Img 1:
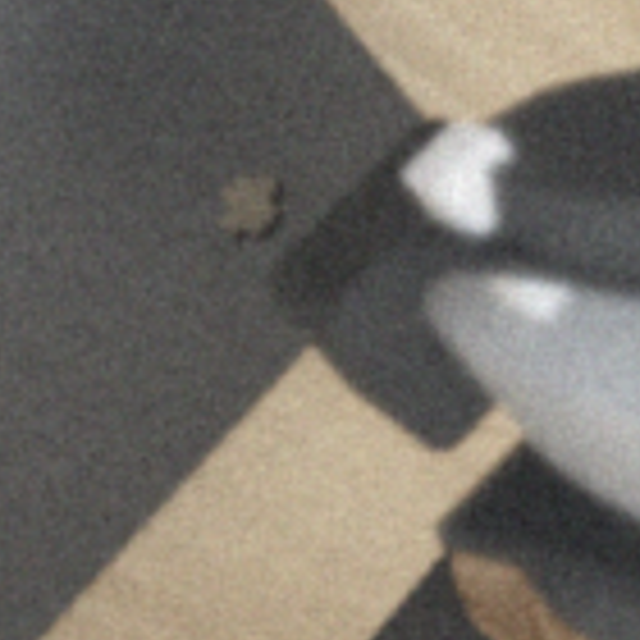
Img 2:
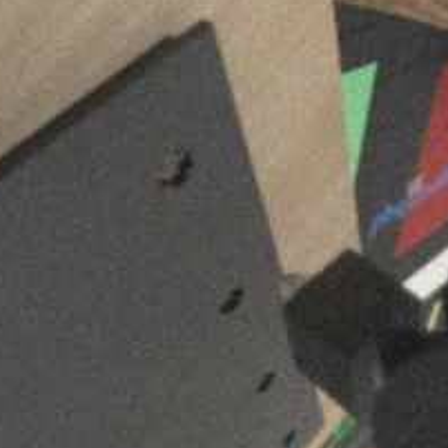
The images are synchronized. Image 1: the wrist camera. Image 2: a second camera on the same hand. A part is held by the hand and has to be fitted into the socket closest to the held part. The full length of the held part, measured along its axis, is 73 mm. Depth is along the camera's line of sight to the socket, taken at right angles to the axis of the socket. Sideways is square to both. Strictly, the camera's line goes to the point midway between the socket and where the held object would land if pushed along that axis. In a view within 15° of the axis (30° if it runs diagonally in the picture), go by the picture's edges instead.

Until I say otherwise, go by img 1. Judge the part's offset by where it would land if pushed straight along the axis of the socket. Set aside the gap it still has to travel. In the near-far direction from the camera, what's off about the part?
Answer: It's too near the camera.
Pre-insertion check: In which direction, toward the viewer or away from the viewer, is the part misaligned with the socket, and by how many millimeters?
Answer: Toward the viewer, 5.1 mm
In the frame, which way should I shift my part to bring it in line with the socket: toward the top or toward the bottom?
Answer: bottom
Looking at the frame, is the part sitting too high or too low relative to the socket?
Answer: Too high
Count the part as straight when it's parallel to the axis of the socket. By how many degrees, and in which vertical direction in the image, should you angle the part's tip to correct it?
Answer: 2° up
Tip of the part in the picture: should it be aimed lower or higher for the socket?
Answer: higher
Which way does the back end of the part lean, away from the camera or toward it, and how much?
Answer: Toward the camera, 4 degrees.
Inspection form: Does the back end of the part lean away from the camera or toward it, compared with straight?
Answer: The back end leans 4° toward the camera.
